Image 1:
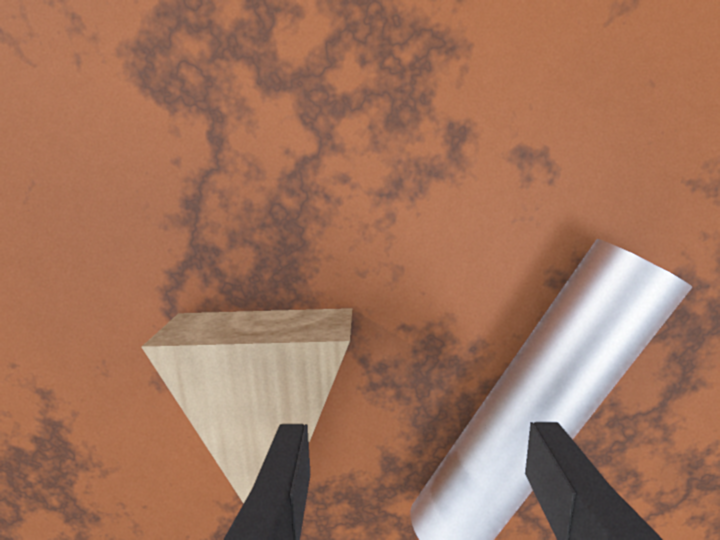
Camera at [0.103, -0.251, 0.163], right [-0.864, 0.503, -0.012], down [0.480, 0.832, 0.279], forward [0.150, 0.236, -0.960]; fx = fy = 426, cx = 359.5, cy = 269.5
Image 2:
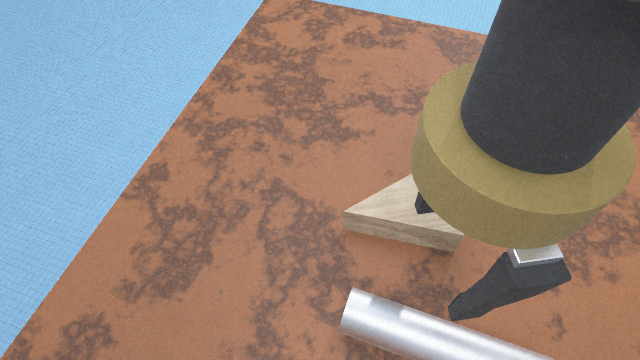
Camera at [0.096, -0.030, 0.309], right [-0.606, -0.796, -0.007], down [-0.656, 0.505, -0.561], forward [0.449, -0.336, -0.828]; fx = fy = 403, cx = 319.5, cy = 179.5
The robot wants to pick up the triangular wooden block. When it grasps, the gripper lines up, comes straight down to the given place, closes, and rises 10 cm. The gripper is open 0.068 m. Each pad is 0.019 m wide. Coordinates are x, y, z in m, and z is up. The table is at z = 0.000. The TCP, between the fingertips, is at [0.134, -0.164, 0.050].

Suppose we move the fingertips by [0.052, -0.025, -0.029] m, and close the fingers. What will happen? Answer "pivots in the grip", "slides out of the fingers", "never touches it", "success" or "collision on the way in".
success
